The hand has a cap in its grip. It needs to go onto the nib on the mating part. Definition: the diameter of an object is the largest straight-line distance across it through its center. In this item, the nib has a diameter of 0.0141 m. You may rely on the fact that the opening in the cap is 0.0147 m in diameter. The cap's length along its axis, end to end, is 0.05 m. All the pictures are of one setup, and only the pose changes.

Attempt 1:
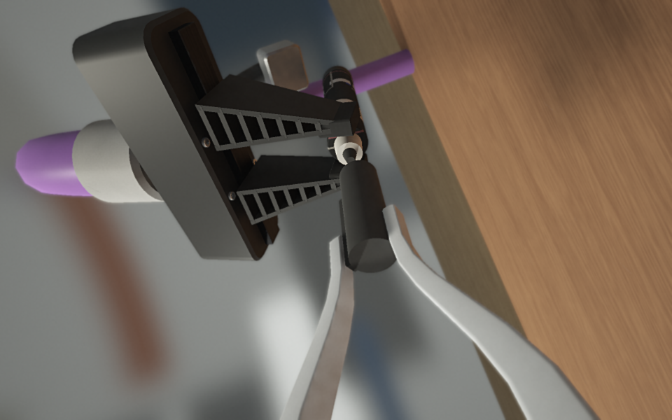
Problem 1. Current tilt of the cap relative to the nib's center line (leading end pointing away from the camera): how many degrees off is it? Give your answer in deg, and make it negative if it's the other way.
0
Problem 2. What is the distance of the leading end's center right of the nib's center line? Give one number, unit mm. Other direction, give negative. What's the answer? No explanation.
+2.2
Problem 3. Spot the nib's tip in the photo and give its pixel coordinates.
[350, 160]
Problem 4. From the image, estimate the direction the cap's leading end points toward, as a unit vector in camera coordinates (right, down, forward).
[-0.06, -0.63, 0.78]
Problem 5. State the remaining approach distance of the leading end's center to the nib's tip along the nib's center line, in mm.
10.3 mm

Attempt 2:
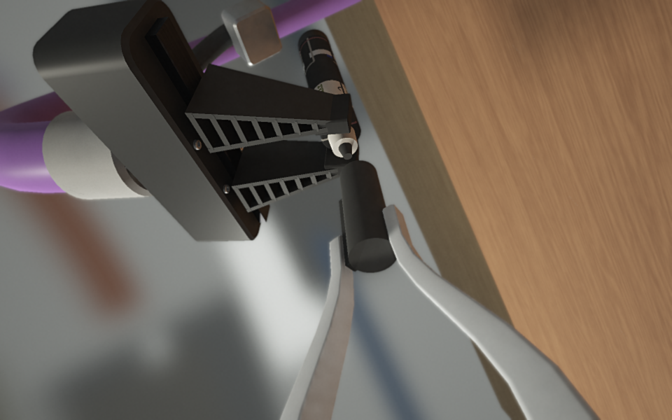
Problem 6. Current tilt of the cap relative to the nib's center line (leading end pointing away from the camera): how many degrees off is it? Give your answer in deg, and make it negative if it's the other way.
+15
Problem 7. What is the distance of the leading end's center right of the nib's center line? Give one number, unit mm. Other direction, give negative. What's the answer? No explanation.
+2.0
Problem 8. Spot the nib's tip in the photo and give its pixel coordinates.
[347, 156]
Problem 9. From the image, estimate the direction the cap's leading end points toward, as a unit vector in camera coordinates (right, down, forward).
[-0.05, -0.62, 0.78]
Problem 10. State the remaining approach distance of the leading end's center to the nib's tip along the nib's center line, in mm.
16.0 mm

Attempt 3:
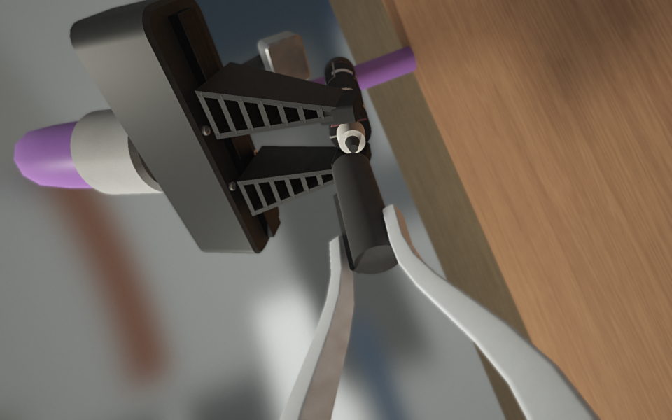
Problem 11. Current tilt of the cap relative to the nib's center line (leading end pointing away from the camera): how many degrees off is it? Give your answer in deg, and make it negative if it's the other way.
-10
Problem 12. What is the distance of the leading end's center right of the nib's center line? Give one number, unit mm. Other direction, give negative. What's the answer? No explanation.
-2.7
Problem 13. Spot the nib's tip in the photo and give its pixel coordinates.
[353, 148]
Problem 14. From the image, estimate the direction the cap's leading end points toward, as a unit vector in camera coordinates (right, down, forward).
[-0.16, -0.73, 0.67]
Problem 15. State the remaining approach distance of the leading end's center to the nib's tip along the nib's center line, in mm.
11.4 mm

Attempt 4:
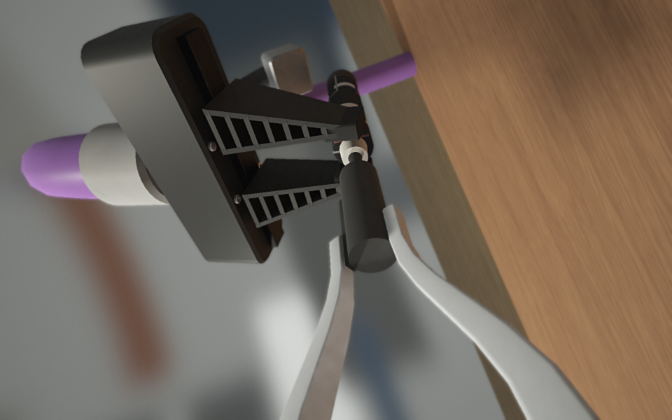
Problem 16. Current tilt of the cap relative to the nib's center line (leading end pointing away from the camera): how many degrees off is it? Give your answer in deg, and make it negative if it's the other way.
0
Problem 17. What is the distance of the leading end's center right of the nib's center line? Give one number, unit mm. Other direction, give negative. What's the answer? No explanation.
0.0
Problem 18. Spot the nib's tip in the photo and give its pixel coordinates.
[356, 165]
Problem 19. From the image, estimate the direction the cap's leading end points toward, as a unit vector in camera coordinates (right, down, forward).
[-0.05, -0.62, 0.78]
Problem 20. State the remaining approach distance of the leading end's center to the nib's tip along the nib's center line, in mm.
9.8 mm

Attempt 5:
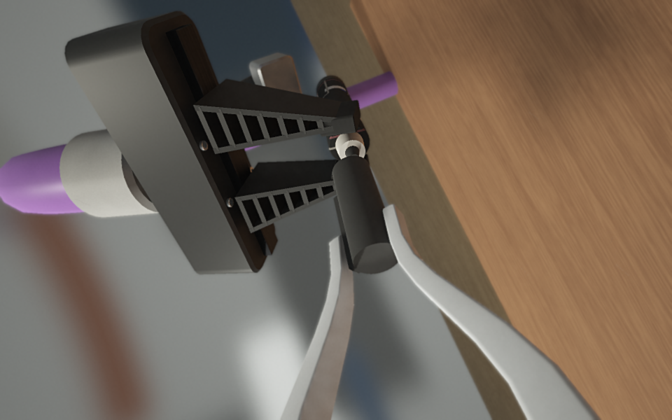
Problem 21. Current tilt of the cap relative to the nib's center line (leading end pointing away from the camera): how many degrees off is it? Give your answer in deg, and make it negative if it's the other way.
-10
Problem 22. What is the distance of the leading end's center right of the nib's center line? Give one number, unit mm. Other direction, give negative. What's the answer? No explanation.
-3.2
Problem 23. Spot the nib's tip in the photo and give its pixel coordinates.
[354, 158]
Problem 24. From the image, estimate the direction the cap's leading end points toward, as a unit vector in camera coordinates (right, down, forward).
[-0.15, -0.69, 0.71]
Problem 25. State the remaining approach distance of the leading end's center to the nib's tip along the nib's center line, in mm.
8.2 mm

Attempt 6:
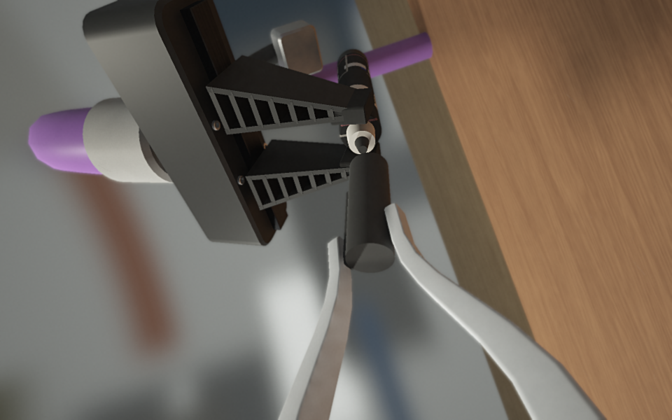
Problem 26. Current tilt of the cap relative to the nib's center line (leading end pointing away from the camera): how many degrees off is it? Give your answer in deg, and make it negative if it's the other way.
-4
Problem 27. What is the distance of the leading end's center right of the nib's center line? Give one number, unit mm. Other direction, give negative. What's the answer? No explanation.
+1.7
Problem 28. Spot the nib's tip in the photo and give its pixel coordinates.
[362, 149]
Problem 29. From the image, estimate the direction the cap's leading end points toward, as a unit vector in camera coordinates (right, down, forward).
[0.06, -0.71, 0.70]
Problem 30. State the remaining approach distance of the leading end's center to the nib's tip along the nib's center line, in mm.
9.8 mm

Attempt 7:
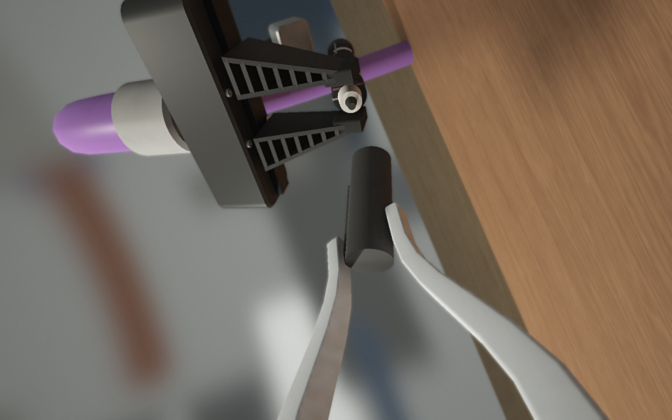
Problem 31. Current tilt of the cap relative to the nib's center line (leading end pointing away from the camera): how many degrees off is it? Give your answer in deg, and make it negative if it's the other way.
-12
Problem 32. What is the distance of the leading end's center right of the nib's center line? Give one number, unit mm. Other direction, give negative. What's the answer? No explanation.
+3.4
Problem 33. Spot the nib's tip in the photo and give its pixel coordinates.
[351, 106]
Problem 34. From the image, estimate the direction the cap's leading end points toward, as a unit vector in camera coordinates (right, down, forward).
[0.07, -0.79, 0.60]
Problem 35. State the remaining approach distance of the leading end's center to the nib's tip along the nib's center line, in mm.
57.0 mm

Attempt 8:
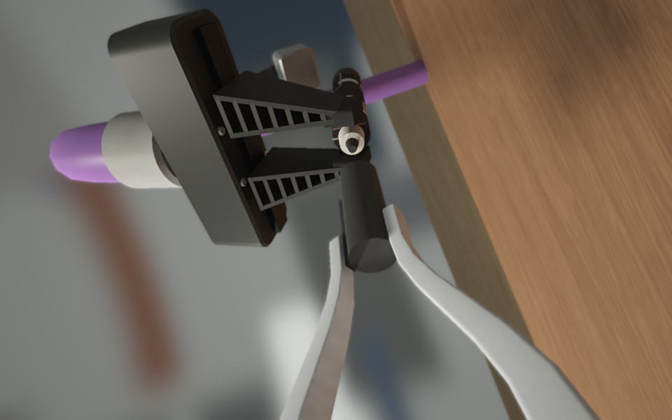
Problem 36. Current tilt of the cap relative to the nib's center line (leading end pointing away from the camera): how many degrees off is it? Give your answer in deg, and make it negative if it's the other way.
-2
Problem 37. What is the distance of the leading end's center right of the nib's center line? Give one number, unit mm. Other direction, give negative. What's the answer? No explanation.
+1.6
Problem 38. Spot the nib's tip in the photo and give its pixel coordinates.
[352, 149]
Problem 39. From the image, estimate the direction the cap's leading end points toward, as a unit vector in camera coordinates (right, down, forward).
[-0.05, -0.62, 0.78]
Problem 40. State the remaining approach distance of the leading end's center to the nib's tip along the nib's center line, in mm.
25.4 mm
